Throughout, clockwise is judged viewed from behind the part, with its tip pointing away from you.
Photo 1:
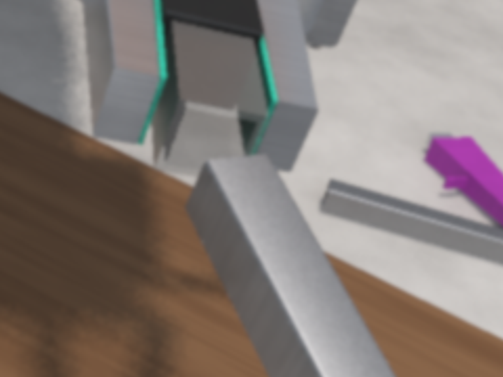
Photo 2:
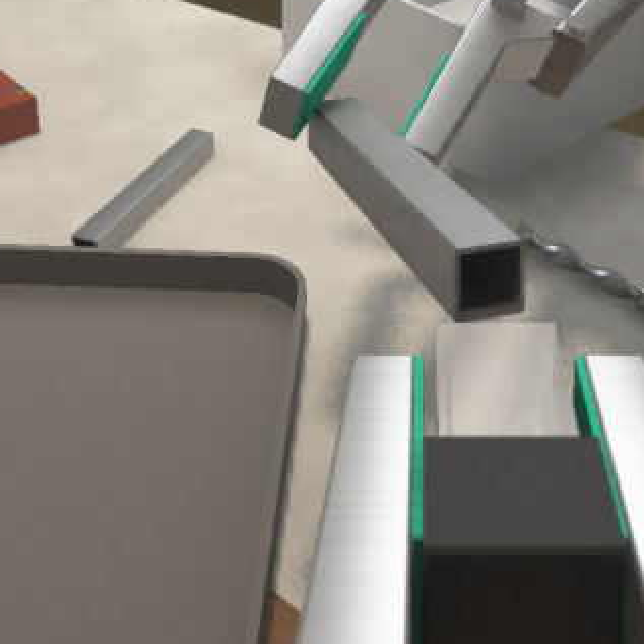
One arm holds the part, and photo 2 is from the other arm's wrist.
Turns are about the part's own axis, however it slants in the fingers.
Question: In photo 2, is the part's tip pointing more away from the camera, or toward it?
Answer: Toward
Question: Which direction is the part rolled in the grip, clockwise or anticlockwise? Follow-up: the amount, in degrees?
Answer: Clockwise, 27°
